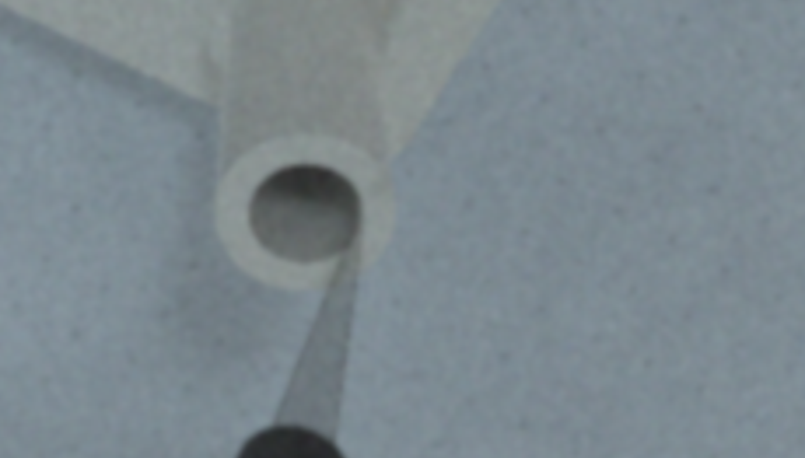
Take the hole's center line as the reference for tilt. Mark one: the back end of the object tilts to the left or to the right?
left

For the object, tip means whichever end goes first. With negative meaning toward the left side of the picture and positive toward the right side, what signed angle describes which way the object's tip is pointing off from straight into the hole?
+9°

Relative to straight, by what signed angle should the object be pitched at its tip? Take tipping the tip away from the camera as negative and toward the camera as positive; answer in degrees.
+4°

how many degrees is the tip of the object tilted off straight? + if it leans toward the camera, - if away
-4°

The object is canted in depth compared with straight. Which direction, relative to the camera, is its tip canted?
Away from the camera

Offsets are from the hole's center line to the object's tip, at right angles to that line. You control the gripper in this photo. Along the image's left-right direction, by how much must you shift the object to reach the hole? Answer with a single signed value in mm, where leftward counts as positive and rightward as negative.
+5 mm

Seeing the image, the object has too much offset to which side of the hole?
The right

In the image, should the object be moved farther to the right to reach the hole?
No

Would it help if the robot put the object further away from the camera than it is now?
No
